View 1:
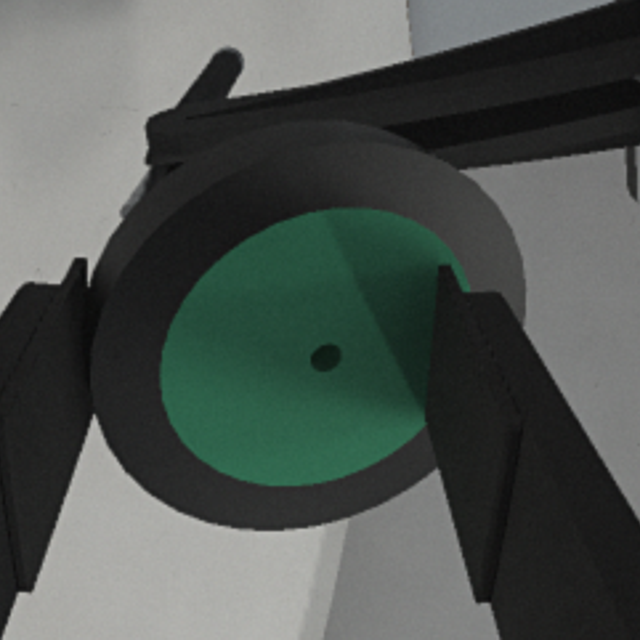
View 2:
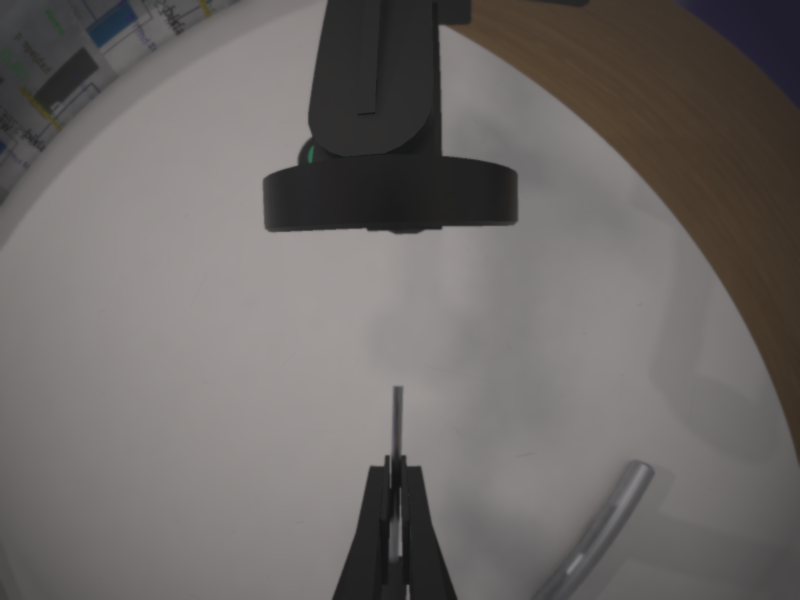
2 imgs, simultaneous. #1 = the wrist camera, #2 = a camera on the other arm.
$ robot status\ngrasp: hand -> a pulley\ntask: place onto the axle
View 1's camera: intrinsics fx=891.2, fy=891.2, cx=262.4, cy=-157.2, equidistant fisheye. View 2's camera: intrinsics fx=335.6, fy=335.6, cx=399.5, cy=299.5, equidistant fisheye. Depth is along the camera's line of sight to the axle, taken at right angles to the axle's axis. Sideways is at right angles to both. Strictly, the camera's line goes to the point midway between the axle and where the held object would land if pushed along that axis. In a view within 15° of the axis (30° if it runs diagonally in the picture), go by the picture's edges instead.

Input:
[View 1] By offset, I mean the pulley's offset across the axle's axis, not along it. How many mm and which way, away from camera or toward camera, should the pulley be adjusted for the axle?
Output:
12 mm away from the camera.
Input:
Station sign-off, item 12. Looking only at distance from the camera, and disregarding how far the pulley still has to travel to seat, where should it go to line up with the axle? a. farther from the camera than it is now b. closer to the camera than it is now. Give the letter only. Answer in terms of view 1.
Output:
a
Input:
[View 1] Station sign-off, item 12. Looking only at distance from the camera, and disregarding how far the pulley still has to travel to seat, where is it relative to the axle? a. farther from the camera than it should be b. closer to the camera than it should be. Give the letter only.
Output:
b
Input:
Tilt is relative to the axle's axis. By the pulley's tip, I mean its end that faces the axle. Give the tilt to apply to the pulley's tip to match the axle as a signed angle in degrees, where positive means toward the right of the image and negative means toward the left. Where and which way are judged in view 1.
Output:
+20.9°
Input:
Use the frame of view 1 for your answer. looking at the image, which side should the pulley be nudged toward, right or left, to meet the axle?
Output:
left
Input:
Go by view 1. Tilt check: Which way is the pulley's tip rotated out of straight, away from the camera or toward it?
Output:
The tip is rotated 8.4° away from the camera.
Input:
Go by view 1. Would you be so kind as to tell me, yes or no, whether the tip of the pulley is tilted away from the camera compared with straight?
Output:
Yes
